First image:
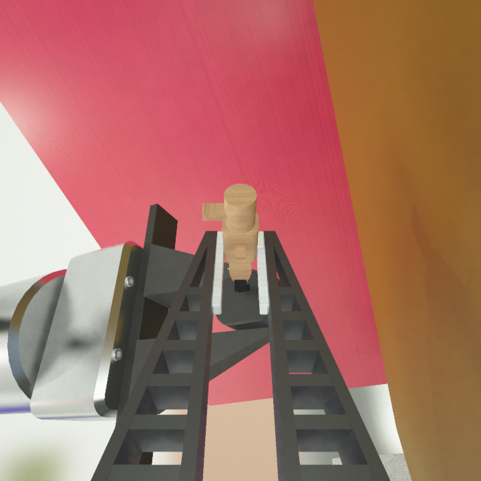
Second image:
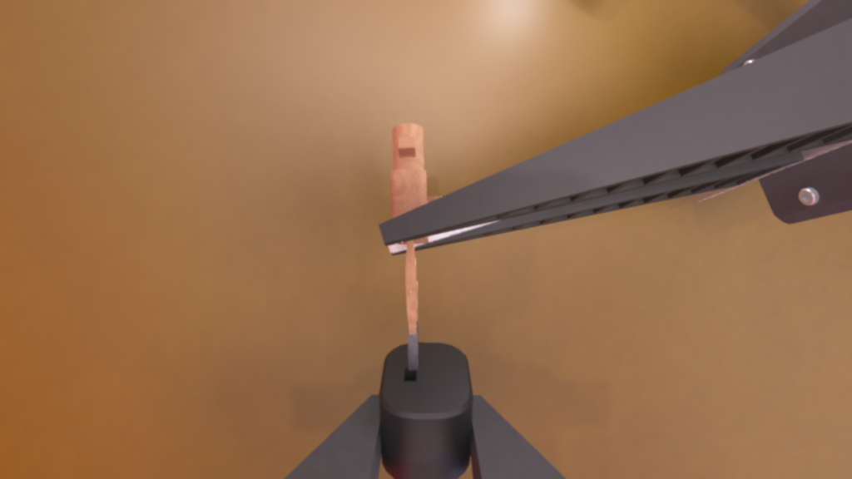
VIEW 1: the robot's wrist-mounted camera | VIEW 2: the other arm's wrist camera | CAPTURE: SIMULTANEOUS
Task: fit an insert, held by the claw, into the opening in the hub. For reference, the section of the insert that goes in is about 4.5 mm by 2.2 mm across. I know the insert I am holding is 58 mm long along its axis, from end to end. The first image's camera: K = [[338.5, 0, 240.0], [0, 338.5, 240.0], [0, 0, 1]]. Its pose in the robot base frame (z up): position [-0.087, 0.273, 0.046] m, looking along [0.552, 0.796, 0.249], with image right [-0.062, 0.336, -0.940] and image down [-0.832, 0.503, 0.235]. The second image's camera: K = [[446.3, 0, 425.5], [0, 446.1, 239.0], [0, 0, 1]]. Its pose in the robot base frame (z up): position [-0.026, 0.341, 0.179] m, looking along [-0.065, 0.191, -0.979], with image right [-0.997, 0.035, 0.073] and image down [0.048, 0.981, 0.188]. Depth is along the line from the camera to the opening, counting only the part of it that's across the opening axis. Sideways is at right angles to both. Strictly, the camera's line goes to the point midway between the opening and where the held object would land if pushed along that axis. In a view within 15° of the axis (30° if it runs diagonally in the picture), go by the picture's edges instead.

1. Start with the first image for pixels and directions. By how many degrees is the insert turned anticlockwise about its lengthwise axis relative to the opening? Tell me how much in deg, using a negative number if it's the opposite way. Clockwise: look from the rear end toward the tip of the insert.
0
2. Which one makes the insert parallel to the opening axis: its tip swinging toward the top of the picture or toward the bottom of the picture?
Up
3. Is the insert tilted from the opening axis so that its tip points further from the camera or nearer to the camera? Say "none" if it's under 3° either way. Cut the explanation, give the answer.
Further
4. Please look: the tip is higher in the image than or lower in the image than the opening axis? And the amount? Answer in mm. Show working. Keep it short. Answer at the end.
Tip at x=240, y=289, opening at x=244, y=288
Gap along the axis ≈ 1.9 mm
Pushed straight in, it lands at x=242, y=290
Its miss has a component of 2.9 px toward the bottom of the picture
Scale that way ≈ 2.51 px/mm
Offset = 2.9 / 2.51 = 1.2 mm
Final answer: 1.2 mm lower
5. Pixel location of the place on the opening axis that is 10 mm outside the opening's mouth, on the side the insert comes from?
x=232, y=279
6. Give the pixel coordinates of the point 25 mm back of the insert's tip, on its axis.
x=240, y=258
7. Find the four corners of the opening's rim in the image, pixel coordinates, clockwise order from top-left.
x=238, y=286, x=249, y=283, x=250, y=290, x=238, y=292
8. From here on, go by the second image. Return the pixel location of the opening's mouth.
x=410, y=374
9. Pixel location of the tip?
x=413, y=369
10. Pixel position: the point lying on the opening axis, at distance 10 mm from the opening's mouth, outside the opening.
x=410, y=336
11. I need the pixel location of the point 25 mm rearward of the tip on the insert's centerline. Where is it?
x=411, y=261
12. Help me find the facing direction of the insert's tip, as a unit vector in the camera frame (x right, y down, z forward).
[0.03, 0.99, -0.15]
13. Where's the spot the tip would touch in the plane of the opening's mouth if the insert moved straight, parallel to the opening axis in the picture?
x=413, y=376
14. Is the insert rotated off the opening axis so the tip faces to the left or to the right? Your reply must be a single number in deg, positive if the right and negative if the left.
1
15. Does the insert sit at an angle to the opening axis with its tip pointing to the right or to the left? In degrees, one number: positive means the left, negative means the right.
-1
